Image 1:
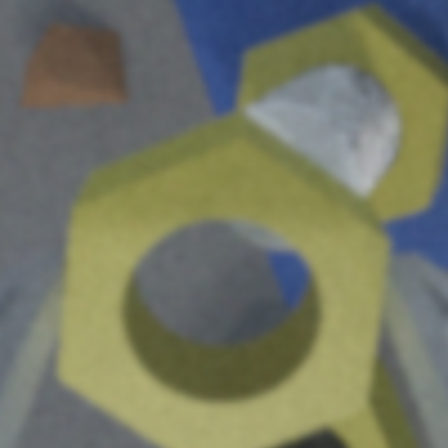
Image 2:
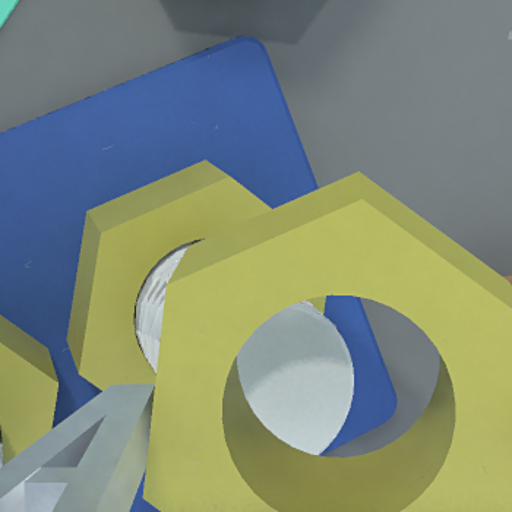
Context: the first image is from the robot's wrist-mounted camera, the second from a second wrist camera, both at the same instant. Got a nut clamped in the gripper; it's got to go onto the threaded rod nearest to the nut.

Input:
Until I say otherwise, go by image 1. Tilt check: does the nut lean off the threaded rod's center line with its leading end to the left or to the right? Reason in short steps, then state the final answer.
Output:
Leading end at (222,264)
20 mm back along its center line: (221,312)
If it were straight, that would be at (173,309)
The difference has a component of 46.2 px to the right
At about 7.86 px/mm, that's 46.2 / 7.86 = 5.9 mm
Its tail end leans asin(5.9 / 20) = 17° that way, so its leading end points to the left
Answer: Left

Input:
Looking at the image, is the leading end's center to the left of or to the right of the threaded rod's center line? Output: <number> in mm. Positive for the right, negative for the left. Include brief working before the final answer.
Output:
Leading end at (222,264), threaded rod at (280,177)
Gap along the axis ≈ 17.3 mm
Pushed straight on, it lands at (255,232)
Its miss has a component of 24.3 px to the left
Scale that way ≈ 6.44 px/mm
Offset = 24.3 / 6.44 = 3.8 mm
Answer: -3.8

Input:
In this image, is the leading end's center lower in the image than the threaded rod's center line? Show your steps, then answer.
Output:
Leading end at (222,264), threaded rod at (280,177)
Gap along the axis ≈ 17.3 mm
Pushed straight on, it lands at (255,232)
Its miss has a component of 57.2 px toward the bottom of the picture
Scale that way ≈ 6.39 px/mm
Offset = 57.2 / 6.39 = 9.0 mm
Answer: Yes
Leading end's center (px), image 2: (338,356)
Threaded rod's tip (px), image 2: (272,390)
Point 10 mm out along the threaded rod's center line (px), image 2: (291,414)
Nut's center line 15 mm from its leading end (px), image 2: (338,395)
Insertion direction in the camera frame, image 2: [-0.29, -0.01, 0.96]
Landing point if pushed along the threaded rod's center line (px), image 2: (299,319)

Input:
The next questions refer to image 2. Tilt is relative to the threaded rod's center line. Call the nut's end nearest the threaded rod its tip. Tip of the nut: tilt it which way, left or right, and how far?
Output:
17° to the left

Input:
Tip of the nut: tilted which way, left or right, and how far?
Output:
17° to the right
